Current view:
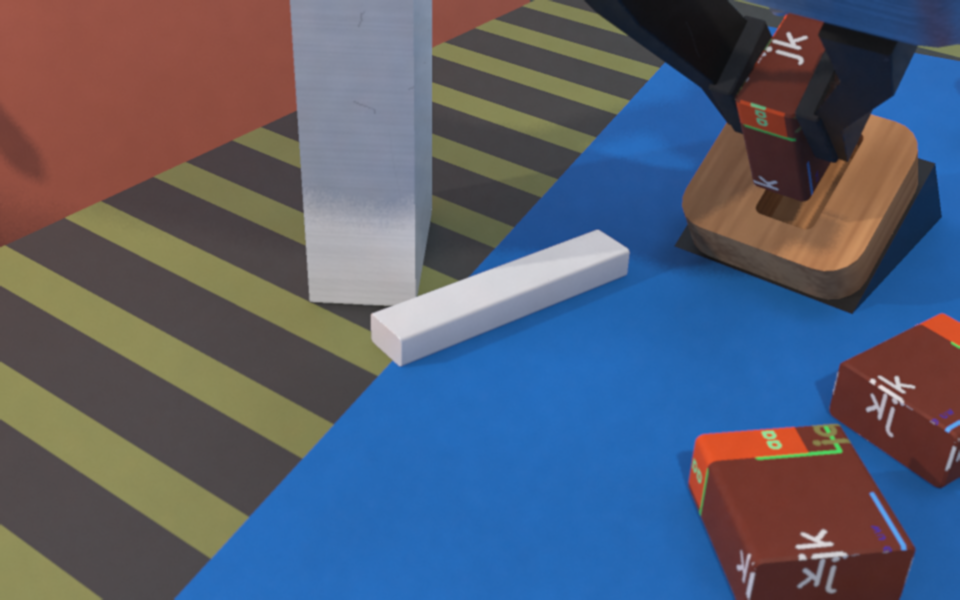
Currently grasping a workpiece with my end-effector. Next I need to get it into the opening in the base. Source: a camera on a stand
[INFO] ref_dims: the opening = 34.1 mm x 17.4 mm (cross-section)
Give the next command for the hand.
It's lined up and straight, so push it straight in.

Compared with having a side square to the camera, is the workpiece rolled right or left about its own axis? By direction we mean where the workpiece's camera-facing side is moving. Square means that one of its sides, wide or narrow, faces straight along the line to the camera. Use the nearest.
left
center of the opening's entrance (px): (809, 172)
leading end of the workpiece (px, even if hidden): (807, 146)
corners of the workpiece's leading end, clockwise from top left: (808, 93), (860, 109), (806, 202), (753, 184)
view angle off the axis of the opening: 34°
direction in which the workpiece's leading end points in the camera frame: [0.31, 0.47, 0.83]
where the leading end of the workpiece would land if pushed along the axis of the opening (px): (811, 173)
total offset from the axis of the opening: 0 mm
